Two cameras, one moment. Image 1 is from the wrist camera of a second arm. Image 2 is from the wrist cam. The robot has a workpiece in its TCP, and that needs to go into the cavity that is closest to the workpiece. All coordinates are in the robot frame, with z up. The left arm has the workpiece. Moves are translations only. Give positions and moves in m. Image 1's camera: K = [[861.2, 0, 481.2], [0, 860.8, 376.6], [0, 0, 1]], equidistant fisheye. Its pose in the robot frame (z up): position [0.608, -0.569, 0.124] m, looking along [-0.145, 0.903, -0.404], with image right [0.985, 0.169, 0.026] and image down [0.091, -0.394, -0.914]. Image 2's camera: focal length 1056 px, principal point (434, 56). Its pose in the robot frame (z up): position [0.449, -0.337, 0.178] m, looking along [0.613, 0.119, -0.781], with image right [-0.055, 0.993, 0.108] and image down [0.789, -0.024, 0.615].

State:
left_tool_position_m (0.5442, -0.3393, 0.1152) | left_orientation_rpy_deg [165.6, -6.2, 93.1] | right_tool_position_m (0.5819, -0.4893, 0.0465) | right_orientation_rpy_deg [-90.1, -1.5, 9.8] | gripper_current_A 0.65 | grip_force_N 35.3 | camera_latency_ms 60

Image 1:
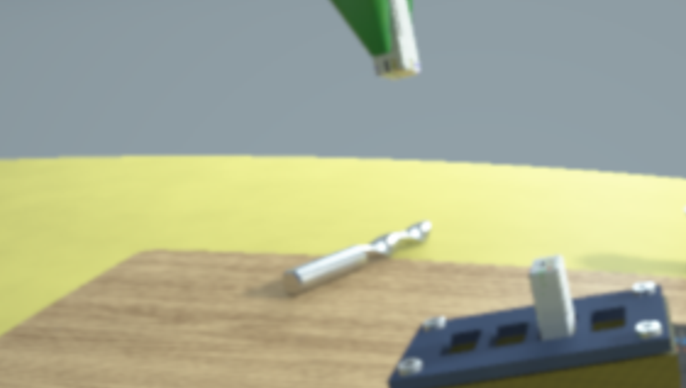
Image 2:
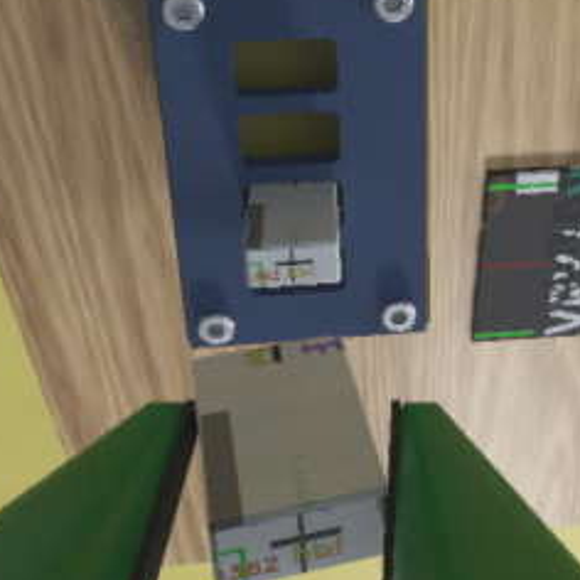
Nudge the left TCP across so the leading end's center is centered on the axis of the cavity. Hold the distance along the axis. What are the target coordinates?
(0.5433, -0.3390, 0.1150)
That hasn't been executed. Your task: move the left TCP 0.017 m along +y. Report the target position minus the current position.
(0.0000, 0.0170, 0.0000)
